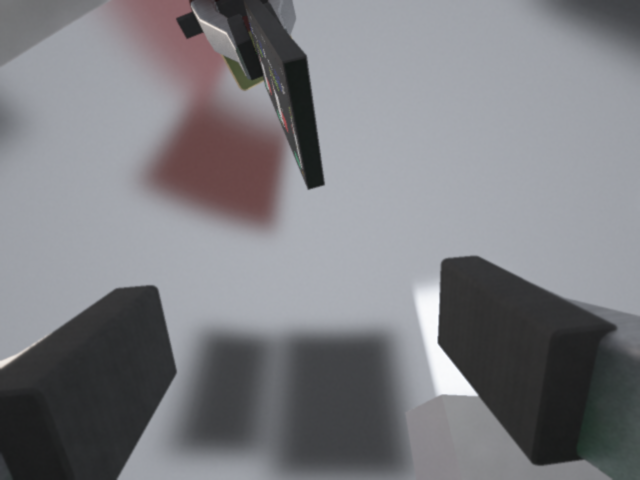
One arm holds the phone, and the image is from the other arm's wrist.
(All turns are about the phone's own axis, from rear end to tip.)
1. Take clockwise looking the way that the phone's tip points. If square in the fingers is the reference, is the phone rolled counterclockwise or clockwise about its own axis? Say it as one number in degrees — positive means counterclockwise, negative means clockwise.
7

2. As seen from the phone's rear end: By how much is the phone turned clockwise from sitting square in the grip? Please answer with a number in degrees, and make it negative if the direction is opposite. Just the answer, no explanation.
-7

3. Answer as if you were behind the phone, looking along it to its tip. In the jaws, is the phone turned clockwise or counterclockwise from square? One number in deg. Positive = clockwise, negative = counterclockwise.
-7
